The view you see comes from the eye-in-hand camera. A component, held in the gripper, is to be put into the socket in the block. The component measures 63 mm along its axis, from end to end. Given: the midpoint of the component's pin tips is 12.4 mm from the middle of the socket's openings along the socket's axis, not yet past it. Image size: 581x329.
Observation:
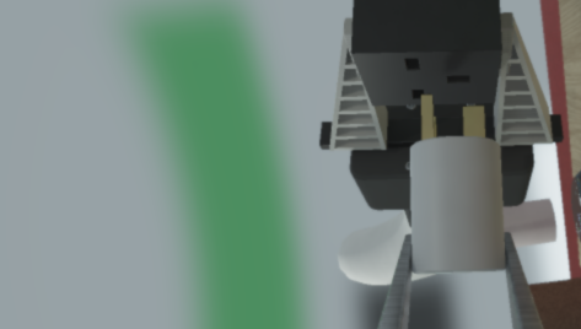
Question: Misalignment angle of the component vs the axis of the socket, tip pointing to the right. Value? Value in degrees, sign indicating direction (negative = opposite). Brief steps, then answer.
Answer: Tip at (453, 107)
50 mm back along its center line: (457, 236)
If it were straight, that would be at (456, 233)
The difference has a component of 1.7 px to the right
At about 2.73 px/mm, that's 1.7 / 2.73 = 0.6 mm
Its back end leans asin(0.6 / 50) = 1° that way, so its tip points to the left
Answer: -1
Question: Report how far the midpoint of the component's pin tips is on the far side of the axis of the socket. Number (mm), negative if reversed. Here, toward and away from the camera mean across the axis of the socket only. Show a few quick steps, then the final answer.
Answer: Tip at (453, 107), socket at (439, 79)
Gap along the axis ≈ 12.4 mm
Pushed straight in, it lands at (453, 78)
Its miss has a component of 0.8 px nearer to the camera
Scale that way ≈ 1.37 px/mm
Offset = 0.8 / 1.37 = 0.6 mm
Answer: -0.6
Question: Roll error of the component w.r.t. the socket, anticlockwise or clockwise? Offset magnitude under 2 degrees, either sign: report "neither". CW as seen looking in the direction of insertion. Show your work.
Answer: Across its tip, its midline runs from (424, 108) to (483, 106)
Matched to the socket, that would run from (424, 108) to (483, 106)
So it's rolled about 0°
Answer: neither
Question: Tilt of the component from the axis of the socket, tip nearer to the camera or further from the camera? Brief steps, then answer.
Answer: If it were straight, the component would be seen about 62° from end-on
It's seen about 69° from end-on
Its back end leans 69 - 62 = 7° further from the camera, so its tip points nearer to the camera
Answer: Nearer
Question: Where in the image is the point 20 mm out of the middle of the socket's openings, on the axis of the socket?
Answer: (440, 126)
